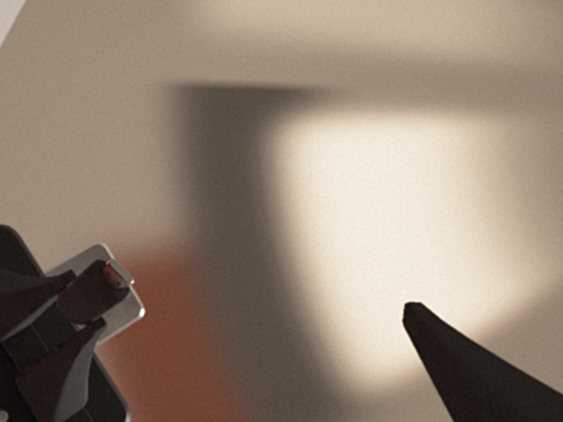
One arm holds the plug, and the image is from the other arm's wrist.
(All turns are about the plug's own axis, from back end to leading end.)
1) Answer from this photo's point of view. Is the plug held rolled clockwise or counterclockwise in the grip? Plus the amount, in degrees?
Counterclockwise, 12°
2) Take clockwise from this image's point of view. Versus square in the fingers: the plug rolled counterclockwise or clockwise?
Counterclockwise
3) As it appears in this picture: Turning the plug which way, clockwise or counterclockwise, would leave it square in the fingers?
Clockwise
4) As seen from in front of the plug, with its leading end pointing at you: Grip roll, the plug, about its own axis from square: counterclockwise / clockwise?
Counterclockwise
